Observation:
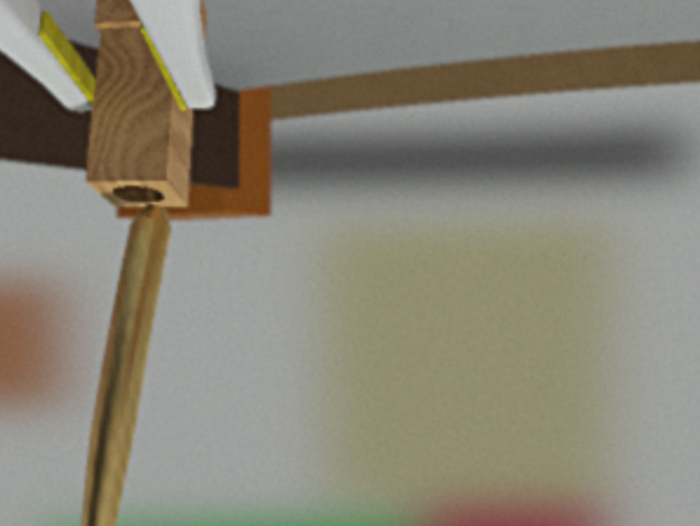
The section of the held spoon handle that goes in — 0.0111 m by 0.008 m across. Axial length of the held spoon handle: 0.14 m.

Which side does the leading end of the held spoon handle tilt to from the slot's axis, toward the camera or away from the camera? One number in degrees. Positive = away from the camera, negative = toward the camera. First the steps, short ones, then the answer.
If it were straight, the held spoon handle would be seen about 76° from end-on
It's seen about 71° from end-on
Its back end leans 76 - 71 = 5° toward the camera, so its leading end points away from the camera
Final answer: +5
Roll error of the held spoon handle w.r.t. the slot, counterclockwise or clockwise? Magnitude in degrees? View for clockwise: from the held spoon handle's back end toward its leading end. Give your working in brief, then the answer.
Across its leading end, its midline runs from (144, 206) to (164, 212)
Matched to the slot, that would run from (143, 208) to (164, 210)
So it's rolled about 38° clockwise
Final answer: 38° clockwise
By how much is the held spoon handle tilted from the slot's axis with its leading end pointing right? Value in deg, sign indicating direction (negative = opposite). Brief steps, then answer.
Leading end at (154, 209)
50 mm back along its center line: (111, 436)
If it were straight, that would be at (146, 440)
The difference has a component of 35.2 px left
At about 4.77 px/mm, that's 35.2 / 4.77 = 7.4 mm
Its back end leans asin(7.4 / 50) = 9° that way, so its leading end points right
Final answer: +9
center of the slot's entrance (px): (138, 194)
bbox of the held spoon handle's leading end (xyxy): [141, 204, 166, 214]
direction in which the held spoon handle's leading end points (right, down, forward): [0.12, -0.94, 0.33]
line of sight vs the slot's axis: 75°
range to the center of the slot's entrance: 17.8 cm
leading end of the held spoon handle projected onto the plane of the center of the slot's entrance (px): (155, 195)
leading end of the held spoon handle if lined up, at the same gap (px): (137, 208)
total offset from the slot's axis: 3.6 mm
